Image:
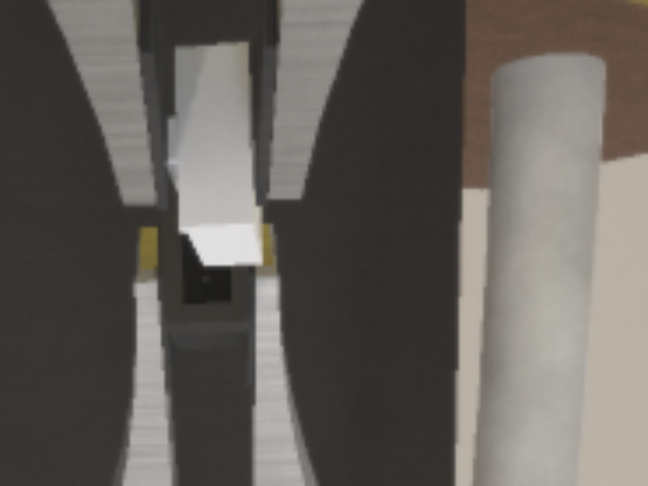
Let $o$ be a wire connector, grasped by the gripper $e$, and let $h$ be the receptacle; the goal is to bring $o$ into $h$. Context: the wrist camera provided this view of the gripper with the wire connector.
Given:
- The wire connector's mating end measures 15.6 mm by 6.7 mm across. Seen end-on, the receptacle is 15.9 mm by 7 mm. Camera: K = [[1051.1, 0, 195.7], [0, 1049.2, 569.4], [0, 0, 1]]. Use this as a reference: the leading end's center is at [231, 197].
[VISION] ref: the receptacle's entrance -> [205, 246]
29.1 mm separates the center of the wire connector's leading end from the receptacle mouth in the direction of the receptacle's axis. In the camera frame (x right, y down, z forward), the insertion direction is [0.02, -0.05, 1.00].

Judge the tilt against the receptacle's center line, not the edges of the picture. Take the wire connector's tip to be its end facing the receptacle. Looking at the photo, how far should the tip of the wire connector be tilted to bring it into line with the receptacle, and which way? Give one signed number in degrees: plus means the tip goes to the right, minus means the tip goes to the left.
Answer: -6°

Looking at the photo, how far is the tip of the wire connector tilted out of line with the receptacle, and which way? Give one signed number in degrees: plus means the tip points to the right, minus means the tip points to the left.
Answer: 6°

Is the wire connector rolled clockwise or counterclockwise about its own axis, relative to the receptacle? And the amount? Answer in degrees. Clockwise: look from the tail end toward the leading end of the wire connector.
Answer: 0°

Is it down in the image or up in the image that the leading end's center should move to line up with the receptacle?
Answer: up

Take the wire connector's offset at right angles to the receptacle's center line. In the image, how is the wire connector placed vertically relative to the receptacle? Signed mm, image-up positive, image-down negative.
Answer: -2 mm

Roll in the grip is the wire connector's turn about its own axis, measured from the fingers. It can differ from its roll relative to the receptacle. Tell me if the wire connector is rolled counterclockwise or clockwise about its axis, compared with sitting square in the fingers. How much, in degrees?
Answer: 0°
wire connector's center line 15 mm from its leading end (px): [218, 152]
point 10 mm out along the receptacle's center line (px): [204, 227]
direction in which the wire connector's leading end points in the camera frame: [0.12, -0.05, 0.99]
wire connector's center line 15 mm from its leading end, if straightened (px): [233, 151]
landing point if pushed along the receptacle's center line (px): [229, 259]
